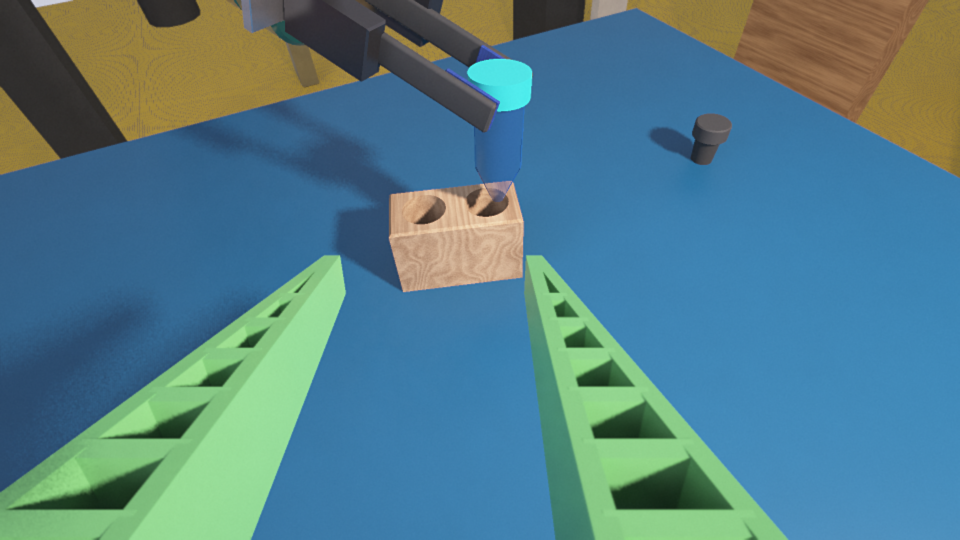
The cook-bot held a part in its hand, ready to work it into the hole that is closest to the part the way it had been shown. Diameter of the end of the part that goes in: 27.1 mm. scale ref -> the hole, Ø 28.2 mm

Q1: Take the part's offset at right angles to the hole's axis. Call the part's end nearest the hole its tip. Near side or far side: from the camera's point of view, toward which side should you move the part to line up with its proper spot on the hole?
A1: Far side

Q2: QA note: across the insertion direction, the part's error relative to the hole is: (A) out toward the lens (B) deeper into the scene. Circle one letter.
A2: A

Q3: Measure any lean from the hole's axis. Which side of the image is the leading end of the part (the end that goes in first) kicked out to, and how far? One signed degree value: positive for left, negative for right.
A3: 2°

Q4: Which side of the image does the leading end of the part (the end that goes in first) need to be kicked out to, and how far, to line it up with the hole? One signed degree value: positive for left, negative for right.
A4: -2°

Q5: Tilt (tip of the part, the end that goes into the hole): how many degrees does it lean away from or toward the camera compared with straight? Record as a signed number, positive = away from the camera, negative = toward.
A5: -3°

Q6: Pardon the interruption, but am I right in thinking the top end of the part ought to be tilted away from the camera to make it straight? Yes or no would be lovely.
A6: No

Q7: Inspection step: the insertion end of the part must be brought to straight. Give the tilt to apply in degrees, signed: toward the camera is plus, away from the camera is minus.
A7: -3°

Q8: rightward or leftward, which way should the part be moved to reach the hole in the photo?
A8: leftward

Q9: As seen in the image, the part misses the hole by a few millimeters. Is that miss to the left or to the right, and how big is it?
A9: To the right, 6.8 mm
